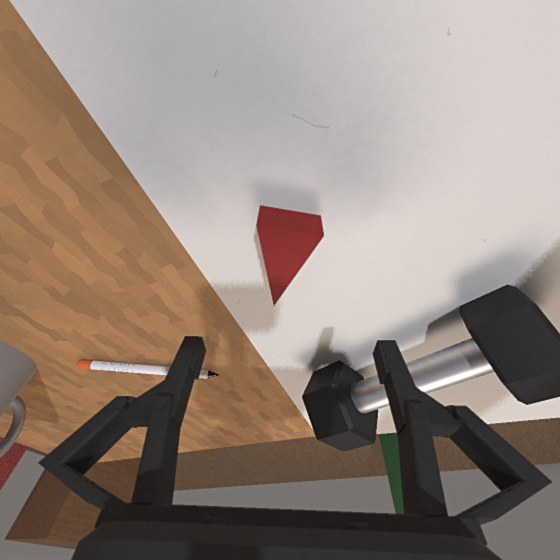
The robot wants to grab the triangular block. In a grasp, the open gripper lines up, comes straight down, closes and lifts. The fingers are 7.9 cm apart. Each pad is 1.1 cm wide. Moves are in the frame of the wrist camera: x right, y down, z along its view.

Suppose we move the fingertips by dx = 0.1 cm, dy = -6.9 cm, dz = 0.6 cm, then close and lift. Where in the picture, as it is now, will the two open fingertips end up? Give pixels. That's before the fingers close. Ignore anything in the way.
(209, 200) and (371, 201)

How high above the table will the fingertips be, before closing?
1.4 cm

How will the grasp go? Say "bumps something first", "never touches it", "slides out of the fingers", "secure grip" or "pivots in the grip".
never touches it

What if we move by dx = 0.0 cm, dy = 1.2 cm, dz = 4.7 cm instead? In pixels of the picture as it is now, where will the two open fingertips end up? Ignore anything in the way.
(224, 344) and (349, 347)

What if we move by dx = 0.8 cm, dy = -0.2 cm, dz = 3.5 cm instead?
(234, 325) and (368, 328)

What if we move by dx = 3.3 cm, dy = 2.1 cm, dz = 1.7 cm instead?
(276, 374) and (427, 378)

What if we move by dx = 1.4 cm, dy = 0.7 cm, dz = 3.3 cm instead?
(243, 342) and (378, 345)

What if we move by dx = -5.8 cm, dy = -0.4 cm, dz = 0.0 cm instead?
(82, 335) and (249, 338)

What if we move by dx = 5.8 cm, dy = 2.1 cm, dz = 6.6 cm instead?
(311, 351) and (425, 353)

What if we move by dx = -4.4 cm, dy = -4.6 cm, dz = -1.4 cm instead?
(89, 241) and (278, 243)

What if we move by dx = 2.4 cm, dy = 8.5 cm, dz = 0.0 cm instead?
(255, 524) and (426, 532)
